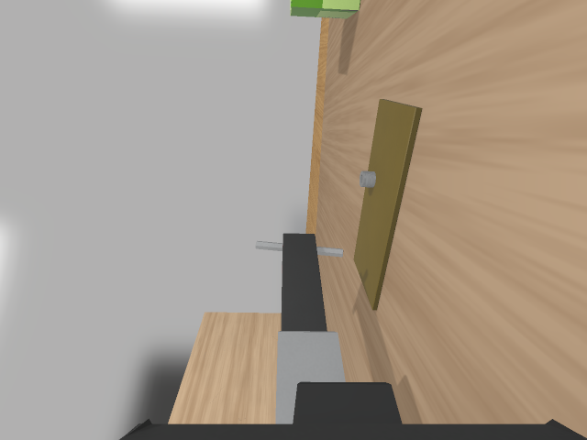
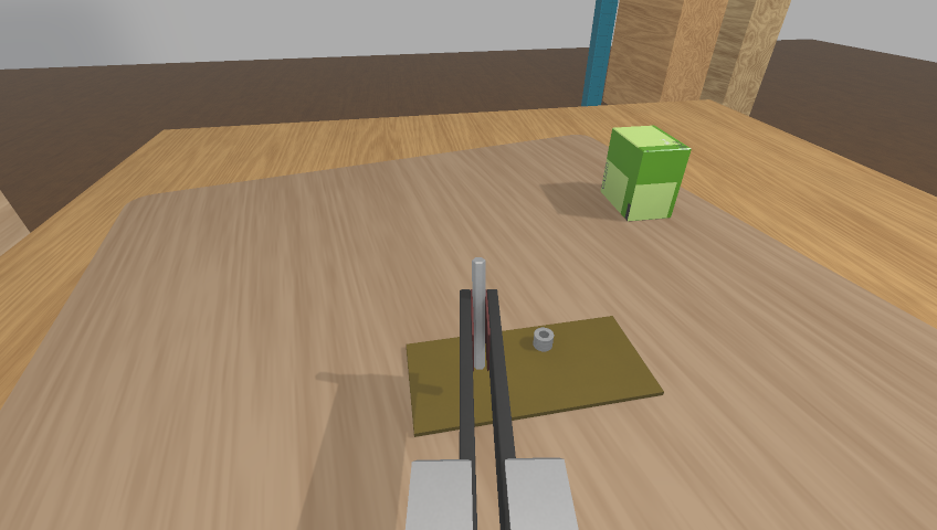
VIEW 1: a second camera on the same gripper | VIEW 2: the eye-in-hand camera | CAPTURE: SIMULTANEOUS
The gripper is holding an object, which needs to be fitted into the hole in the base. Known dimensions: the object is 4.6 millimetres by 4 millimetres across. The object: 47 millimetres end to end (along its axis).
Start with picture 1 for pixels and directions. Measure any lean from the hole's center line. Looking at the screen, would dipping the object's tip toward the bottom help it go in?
No

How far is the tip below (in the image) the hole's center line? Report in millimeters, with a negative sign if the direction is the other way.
40.6

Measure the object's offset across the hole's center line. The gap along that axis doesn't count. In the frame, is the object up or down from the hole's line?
It's down from the line in the frame.

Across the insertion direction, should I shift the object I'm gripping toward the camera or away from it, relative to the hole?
I should shift it away from the camera.

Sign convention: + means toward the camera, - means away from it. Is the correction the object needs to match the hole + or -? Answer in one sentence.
The correction is -.

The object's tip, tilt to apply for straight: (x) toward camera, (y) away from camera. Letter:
y

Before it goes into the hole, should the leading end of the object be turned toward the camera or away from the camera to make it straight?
away

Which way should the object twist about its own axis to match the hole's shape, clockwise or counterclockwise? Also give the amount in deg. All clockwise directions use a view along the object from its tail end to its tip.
Can't tell exactly from this view: probably between 6 degrees clockwise and 23 degrees counterclockwise. A closer look or another angle would help.
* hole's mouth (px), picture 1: (361, 179)
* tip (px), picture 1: (342, 253)
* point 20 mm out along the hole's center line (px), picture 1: (325, 177)
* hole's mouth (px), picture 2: (544, 334)
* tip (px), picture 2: (479, 366)
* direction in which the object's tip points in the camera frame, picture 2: [0.02, 0.87, 0.48]
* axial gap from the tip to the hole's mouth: 10.3 mm
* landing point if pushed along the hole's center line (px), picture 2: (479, 383)
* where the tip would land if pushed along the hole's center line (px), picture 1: (361, 253)
